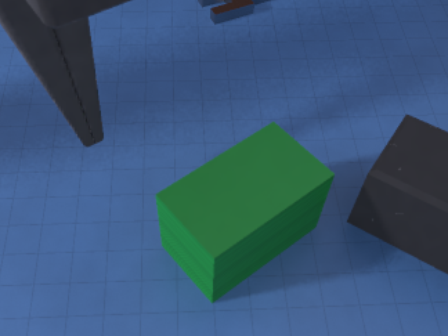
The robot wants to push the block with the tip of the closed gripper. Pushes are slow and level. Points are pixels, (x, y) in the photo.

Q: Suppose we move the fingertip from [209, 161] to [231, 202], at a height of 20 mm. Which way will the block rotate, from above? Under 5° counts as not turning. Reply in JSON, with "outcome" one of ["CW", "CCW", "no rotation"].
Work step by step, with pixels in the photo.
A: In the photo, it goes mostly down.
The center of mass is at [242, 212]. Projected to the push's height, it's at [242, 218].
The push's line passes through the center of mass.
Pushing down, through the center of mass, slides it with almost no turn.
Answer: {"outcome": "no rotation"}
